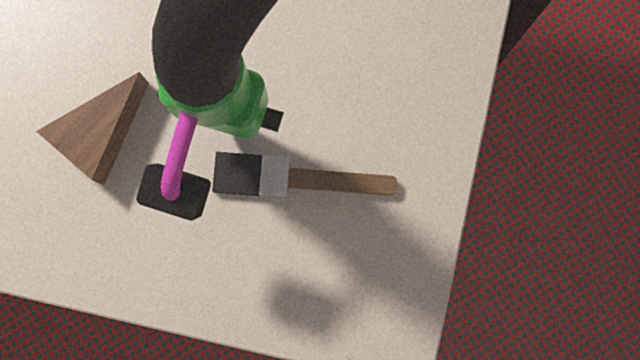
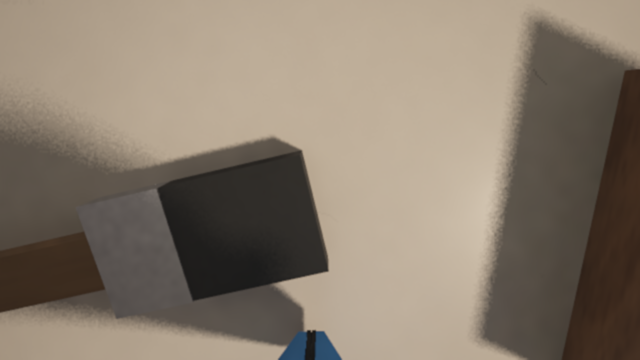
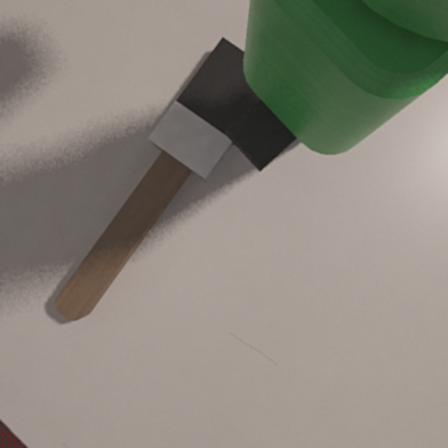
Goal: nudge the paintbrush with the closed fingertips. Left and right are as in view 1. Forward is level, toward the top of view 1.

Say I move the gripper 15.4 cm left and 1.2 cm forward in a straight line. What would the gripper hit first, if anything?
The triangular block
